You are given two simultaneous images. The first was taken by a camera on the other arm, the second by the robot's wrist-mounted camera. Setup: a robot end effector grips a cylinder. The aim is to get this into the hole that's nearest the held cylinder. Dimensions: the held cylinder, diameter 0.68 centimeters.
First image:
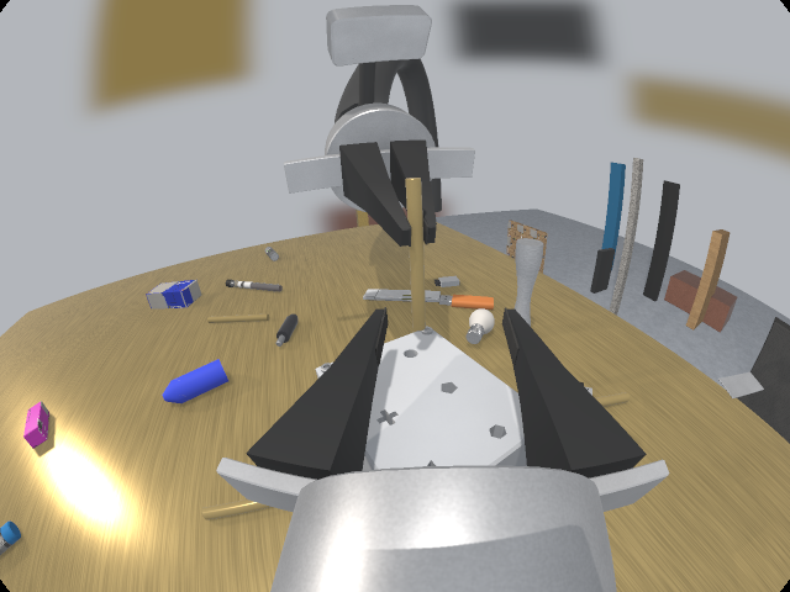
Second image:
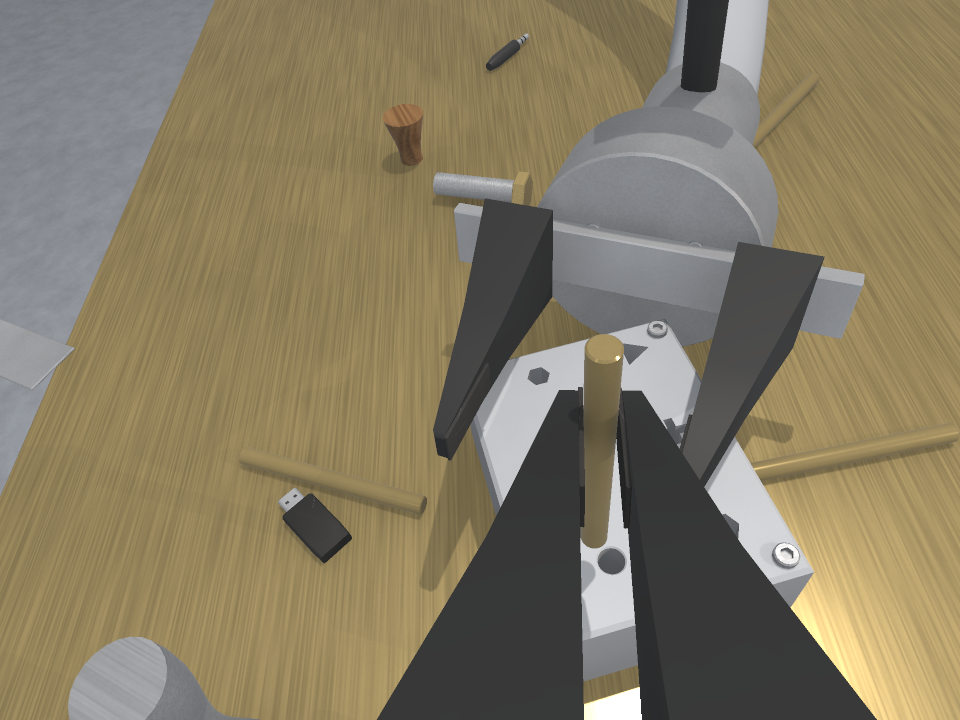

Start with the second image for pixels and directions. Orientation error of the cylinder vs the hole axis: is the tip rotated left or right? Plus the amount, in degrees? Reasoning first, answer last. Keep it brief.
Tip at (593, 536)
50 mm back along its center line: (599, 428)
If it were straight, that would be at (599, 428)
The difference has a component of 0.0 px left
At about 5.02 px/mm, that's 0.0 / 5.02 = 0.0 mm
Its top leans asin(0.0 / 50) = 0° that way
Answer: 0 deg
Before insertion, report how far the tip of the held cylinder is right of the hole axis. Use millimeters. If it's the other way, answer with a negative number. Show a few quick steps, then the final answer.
Tip at (593, 536), hole at (611, 560)
Gap along the axis ≈ 15.2 mm
Pushed straight in, it lands at (592, 561)
Its miss has a component of 18.8 px left
Scale that way ≈ 3.73 px/mm
Offset = 18.8 / 3.73 = 5.0 mm
Answer: -5.0
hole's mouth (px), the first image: (410, 353)
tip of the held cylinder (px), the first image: (419, 327)
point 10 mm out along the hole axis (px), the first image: (410, 338)
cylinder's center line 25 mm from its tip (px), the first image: (417, 284)
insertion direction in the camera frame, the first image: [0.06, 0.89, 0.44]
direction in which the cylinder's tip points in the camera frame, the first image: [0.06, 0.89, 0.44]
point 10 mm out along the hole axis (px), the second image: (613, 544)
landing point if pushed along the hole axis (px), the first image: (419, 351)
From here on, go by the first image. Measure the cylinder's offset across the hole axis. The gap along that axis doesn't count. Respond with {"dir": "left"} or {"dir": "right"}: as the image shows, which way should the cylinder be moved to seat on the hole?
{"dir": "left"}
